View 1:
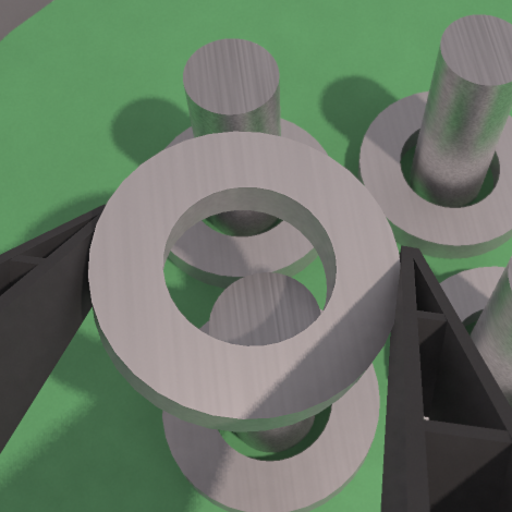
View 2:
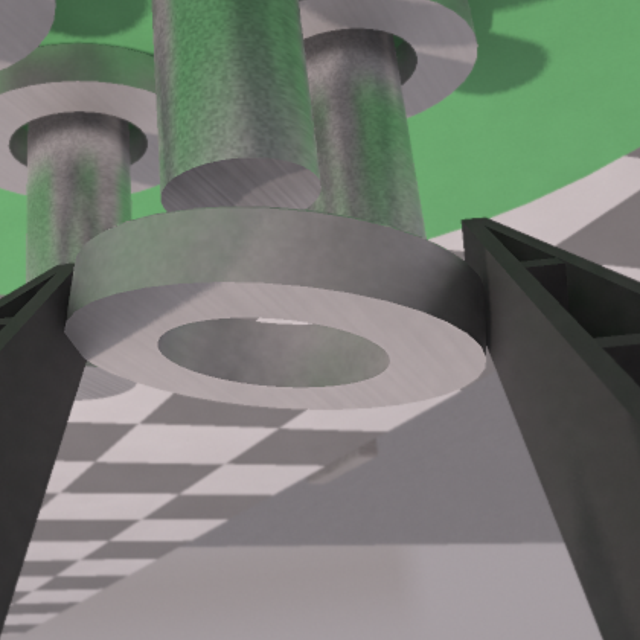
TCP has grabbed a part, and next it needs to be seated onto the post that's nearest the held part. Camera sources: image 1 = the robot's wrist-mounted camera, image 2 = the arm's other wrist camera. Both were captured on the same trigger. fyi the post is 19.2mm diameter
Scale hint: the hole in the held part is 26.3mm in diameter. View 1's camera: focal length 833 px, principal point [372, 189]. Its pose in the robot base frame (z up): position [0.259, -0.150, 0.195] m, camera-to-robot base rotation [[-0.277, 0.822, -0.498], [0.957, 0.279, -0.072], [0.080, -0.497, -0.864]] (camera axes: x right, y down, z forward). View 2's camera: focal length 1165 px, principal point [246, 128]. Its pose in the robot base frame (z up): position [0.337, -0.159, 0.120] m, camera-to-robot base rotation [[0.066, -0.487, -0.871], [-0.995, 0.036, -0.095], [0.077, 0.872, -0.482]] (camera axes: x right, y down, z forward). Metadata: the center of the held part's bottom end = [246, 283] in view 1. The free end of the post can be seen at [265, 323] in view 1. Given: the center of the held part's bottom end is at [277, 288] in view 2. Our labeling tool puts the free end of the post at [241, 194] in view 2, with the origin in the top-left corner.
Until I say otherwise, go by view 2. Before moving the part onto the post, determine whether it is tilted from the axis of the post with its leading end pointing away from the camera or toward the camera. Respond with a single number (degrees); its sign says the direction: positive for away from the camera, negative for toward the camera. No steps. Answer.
-1
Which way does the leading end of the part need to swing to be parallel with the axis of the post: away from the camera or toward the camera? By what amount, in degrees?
Away, 1°
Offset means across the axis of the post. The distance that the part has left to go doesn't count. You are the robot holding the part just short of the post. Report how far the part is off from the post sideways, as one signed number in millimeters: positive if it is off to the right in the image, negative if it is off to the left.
+3.3 mm
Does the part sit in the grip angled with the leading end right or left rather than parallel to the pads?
Right
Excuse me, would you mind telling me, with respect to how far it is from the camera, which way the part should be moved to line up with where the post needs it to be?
Nearer the camera
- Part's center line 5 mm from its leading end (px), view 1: [249, 270]
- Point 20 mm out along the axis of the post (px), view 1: [261, 276]
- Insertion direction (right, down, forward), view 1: [-0.08, 0.50, 0.86]
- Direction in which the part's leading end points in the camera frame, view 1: [-0.24, 0.48, 0.85]
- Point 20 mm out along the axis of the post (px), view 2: [254, 356]
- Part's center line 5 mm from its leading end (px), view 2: [274, 329]
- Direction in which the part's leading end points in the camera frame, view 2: [0.08, -0.88, 0.46]
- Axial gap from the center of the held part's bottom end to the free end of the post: 11.4 mm
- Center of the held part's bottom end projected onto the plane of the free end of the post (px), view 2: [269, 199]
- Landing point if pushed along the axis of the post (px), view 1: [249, 309]
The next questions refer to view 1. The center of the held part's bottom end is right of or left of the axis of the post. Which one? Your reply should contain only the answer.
Left
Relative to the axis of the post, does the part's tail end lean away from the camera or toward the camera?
Toward
